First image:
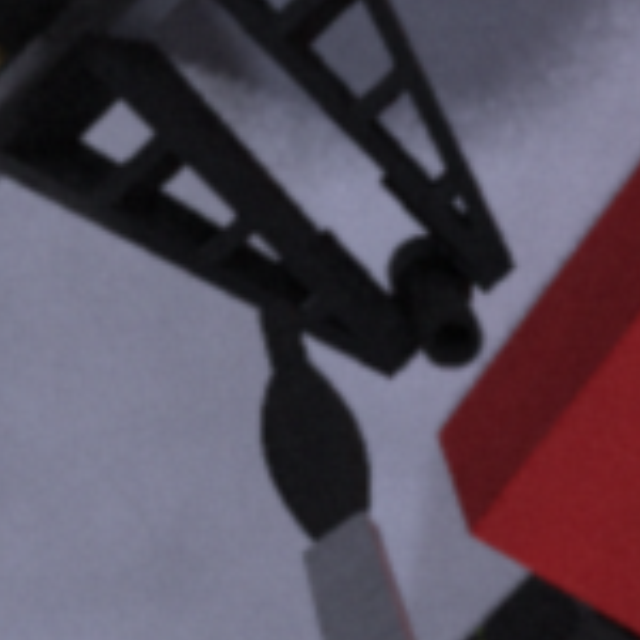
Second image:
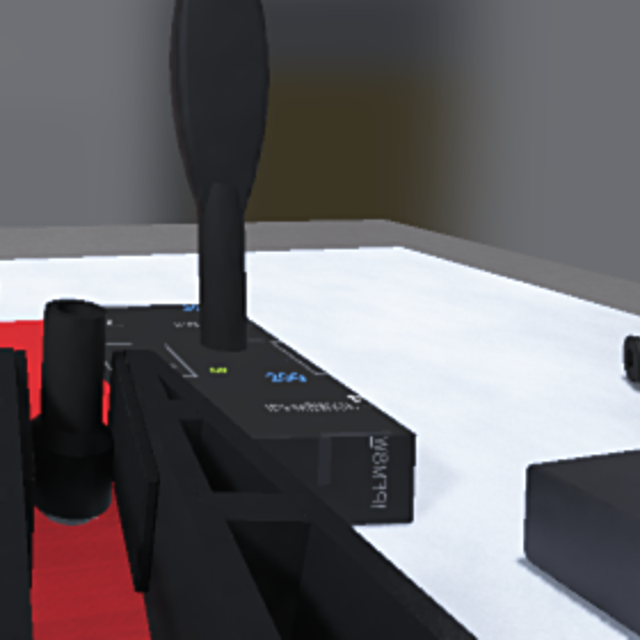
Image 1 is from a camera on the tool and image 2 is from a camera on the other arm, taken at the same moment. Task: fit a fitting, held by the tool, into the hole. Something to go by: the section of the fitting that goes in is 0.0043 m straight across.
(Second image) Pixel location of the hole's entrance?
(75, 308)

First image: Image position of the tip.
(276, 315)

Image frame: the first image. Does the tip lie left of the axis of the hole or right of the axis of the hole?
left

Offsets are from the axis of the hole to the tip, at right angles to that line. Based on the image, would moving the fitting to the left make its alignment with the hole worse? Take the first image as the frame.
Yes

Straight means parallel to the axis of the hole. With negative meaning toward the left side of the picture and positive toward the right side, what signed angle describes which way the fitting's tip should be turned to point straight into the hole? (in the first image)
+4.9°

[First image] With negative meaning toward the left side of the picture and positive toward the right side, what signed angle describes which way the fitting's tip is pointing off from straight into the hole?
-4.9°

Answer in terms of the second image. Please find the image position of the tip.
(223, 345)

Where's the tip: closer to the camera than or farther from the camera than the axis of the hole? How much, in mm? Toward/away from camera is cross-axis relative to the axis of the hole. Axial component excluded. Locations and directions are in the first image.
closer, 9 mm

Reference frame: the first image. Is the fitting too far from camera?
No

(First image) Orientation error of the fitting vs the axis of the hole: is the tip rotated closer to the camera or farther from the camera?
closer

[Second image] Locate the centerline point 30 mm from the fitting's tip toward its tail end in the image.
(216, 30)

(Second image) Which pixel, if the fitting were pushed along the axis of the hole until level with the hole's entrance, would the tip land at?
(222, 376)

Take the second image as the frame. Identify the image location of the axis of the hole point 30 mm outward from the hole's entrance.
(86, 58)

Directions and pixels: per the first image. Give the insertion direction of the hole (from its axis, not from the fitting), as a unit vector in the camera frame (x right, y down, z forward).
[-0.01, -0.29, 0.96]

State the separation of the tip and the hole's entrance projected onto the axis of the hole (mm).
3 mm

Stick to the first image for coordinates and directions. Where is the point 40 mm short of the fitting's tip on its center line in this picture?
(339, 536)

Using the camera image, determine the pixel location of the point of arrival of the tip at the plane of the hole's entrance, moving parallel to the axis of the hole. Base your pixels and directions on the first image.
(275, 305)

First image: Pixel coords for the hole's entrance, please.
(452, 340)

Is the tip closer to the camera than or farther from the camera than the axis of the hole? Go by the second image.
closer

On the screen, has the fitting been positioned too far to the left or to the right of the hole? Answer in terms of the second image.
It has been positioned too far to the right.

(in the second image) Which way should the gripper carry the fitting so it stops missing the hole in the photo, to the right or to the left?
It should carry it to the left.
